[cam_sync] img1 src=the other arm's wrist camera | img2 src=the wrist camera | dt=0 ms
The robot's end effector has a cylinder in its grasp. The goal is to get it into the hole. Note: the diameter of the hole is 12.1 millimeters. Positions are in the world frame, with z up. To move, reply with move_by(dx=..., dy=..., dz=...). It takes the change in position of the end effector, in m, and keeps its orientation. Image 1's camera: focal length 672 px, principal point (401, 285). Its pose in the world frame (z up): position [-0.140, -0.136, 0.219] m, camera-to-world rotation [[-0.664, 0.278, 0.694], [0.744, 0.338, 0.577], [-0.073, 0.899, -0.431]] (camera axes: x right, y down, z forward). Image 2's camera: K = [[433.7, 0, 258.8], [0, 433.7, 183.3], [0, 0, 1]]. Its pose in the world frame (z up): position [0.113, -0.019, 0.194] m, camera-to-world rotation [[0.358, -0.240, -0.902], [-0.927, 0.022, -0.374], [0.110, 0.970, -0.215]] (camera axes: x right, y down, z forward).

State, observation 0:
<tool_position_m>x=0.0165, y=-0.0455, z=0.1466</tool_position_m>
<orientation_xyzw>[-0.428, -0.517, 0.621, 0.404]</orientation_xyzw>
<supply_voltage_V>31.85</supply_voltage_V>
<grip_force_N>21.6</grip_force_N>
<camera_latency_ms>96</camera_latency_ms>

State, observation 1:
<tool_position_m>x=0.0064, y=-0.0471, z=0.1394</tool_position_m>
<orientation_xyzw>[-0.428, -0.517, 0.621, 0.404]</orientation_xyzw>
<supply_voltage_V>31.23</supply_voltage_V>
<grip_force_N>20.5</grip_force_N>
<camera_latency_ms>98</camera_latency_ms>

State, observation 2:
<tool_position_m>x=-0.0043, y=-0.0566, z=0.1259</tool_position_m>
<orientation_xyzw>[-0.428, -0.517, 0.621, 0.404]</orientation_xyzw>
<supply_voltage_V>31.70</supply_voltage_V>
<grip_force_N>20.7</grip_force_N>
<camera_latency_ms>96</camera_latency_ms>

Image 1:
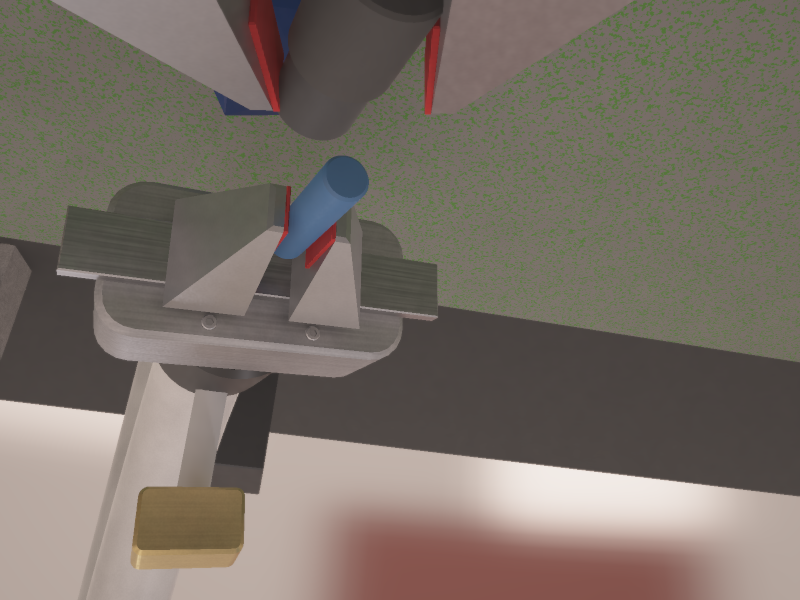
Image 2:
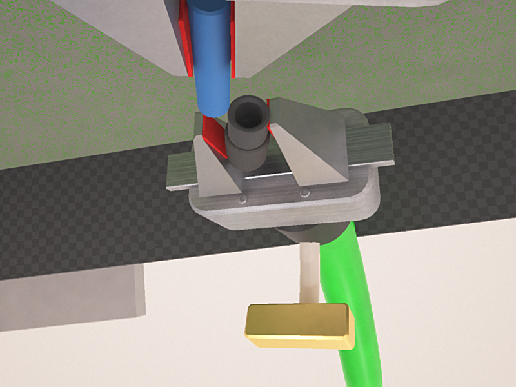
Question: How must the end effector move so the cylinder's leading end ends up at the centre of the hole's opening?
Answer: move_by(dx=-0.0130, dy=-0.0188, dz=-0.0027)

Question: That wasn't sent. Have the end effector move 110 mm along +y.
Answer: move_by(dx=0.0000, dy=0.1100, dz=0.0000)
